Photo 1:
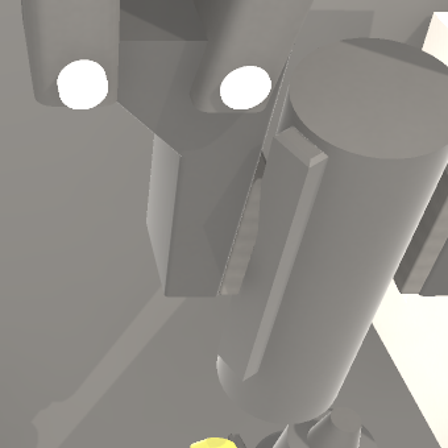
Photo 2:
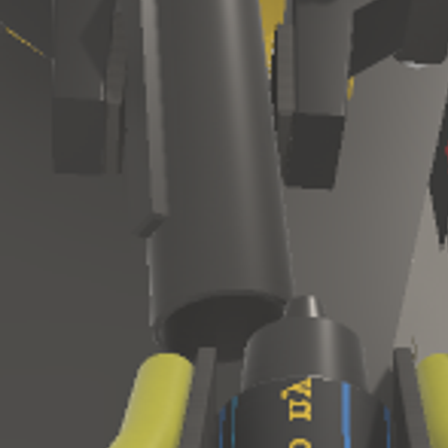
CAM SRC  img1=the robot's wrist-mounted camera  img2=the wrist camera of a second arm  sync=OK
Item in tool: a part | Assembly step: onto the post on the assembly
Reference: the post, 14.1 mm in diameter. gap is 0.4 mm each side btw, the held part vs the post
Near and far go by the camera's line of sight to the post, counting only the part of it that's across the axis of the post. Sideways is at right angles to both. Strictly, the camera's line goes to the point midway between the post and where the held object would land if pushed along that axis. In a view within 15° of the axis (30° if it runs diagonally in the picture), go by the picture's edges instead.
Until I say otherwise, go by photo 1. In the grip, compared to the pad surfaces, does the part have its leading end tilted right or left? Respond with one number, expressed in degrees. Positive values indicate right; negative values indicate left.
6
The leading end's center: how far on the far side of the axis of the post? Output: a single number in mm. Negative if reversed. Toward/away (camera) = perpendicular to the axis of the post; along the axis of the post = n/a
0.9
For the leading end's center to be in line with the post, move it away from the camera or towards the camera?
Towards
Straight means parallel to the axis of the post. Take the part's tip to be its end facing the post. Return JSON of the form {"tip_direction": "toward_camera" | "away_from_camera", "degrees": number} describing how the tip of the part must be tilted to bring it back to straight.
{"tip_direction": "toward_camera", "degrees": 10}
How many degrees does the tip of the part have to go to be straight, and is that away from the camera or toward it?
10°, toward the camera
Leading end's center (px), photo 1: (277, 372)
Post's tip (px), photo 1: (346, 419)
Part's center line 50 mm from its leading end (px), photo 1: (364, 130)
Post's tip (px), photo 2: (304, 308)
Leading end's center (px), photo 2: (225, 329)
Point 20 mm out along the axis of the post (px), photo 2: (304, 176)
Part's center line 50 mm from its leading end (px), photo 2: (197, 4)
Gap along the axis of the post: 1.6 mm
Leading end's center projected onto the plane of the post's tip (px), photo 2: (225, 341)
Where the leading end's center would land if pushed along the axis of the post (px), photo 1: (274, 379)
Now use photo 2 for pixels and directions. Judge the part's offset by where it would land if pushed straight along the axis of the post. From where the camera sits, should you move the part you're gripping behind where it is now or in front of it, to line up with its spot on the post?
In front
